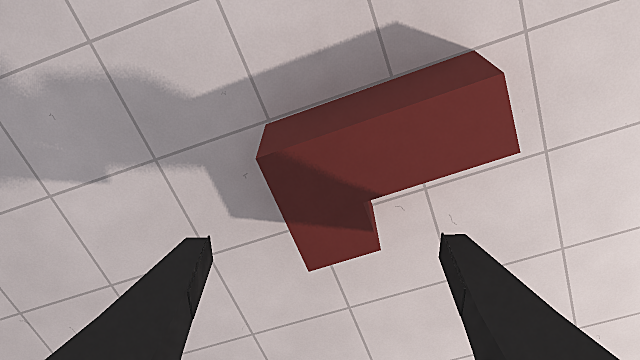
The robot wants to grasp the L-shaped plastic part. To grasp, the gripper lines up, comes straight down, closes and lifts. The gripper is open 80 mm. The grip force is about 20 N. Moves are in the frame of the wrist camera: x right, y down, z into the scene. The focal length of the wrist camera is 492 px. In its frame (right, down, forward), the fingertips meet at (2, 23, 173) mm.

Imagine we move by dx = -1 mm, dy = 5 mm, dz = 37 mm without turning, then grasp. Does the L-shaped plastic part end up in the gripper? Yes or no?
No

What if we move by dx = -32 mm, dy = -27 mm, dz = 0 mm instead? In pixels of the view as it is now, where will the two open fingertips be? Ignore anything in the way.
(121, 171) and (348, 168)

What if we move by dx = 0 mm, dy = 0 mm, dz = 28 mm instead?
(226, 238) and (423, 236)

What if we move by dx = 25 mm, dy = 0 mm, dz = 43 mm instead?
(291, 234) and (473, 232)
